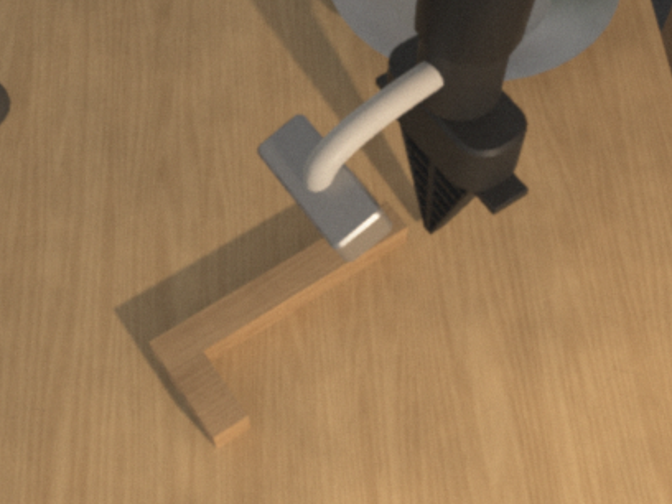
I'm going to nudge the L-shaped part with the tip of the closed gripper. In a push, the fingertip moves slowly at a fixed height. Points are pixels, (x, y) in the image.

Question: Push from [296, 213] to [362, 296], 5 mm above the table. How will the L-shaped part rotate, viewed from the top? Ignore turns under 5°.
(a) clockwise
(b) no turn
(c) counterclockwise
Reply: a
